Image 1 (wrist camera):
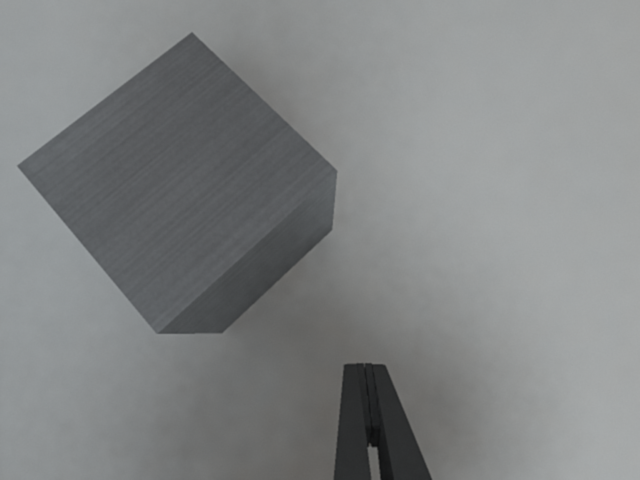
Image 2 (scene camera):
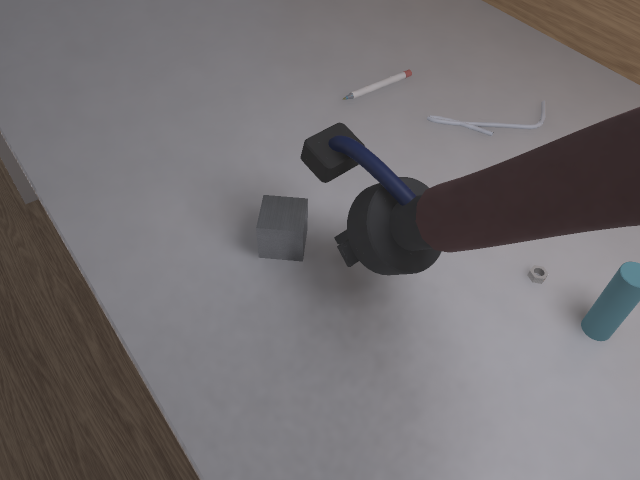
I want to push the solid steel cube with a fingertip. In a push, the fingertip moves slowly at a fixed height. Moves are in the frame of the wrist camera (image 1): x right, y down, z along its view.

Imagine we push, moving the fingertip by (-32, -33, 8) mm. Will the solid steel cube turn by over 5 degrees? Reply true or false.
false

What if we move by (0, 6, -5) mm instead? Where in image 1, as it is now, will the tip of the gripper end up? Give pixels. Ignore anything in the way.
(365, 404)

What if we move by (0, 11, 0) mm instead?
(363, 414)
